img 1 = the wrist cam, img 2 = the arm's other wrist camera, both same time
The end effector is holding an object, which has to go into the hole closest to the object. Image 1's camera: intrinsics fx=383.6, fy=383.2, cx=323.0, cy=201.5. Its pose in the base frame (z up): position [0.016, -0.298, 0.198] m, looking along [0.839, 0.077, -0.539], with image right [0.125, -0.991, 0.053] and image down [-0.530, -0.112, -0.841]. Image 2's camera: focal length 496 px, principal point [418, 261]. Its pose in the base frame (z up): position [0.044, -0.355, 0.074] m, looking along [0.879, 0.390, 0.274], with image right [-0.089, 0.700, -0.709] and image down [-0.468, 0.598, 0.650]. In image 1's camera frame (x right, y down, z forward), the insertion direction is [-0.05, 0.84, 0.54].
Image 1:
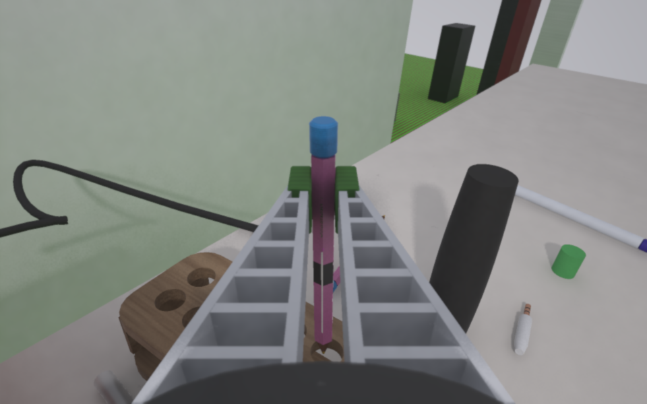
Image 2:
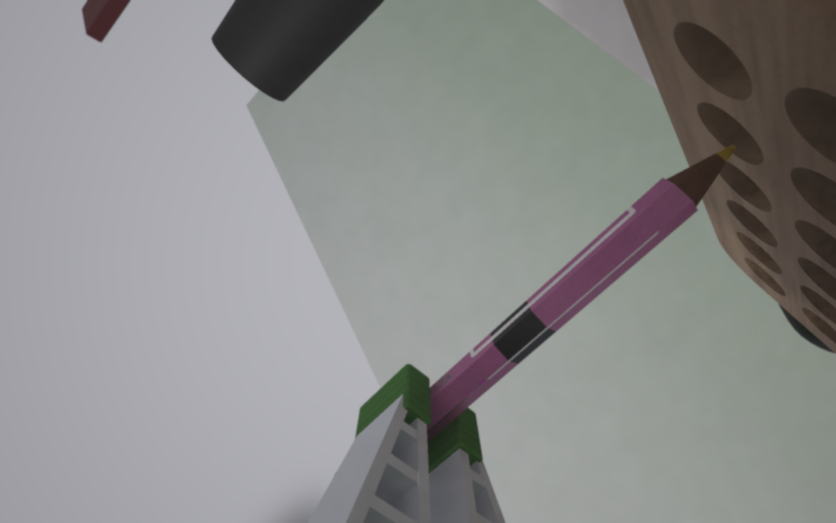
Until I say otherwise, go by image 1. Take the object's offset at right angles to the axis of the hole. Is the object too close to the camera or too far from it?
Too close
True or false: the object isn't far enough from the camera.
True
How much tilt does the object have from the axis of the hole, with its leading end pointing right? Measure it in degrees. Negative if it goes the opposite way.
3
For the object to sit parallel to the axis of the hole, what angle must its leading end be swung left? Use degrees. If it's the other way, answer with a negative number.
3
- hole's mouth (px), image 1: [326, 351]
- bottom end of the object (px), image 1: [323, 353]
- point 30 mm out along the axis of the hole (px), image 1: [331, 306]
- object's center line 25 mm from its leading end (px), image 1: [323, 316]
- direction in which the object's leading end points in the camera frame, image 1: [0.00, 0.84, 0.54]
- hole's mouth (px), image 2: [729, 133]
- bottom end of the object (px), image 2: [734, 146]
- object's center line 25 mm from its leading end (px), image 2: [624, 242]
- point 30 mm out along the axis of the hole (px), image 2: [596, 242]
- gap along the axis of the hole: 0.001 m
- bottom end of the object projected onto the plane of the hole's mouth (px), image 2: [739, 142]
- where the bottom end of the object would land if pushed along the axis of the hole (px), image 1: [323, 354]
